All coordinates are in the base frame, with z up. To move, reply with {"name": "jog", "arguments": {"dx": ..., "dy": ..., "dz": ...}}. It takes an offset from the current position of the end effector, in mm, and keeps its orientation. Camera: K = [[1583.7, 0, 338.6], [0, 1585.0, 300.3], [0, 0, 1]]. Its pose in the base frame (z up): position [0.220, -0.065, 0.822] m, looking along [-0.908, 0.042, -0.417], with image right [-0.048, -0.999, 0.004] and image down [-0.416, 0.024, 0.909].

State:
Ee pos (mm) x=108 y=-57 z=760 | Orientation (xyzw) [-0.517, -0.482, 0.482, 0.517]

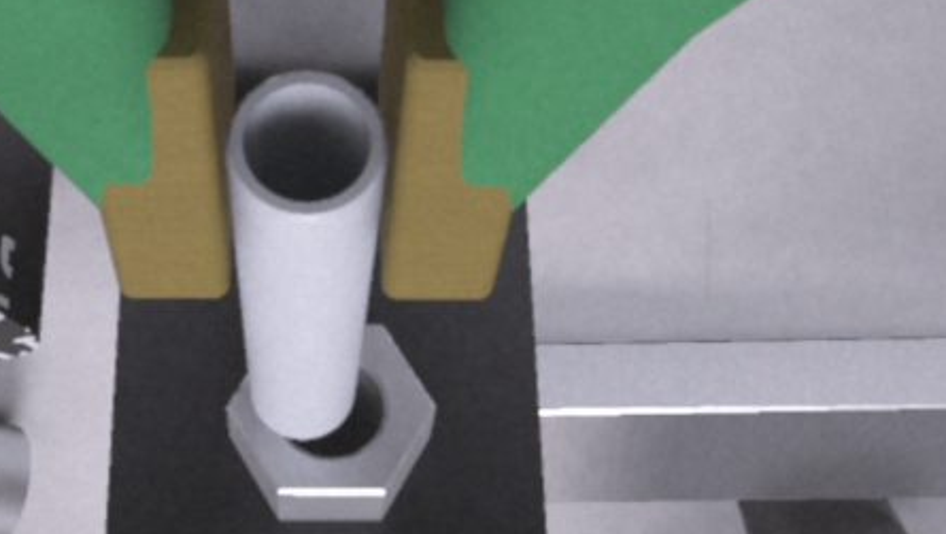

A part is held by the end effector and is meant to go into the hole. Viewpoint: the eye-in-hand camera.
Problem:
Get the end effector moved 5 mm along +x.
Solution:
{"name": "jog", "arguments": {"dx": 5, "dy": 0, "dz": 0}}
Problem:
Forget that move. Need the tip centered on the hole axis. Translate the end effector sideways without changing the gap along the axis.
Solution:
{"name": "jog", "arguments": {"dx": 0, "dy": -3, "dz": 2}}
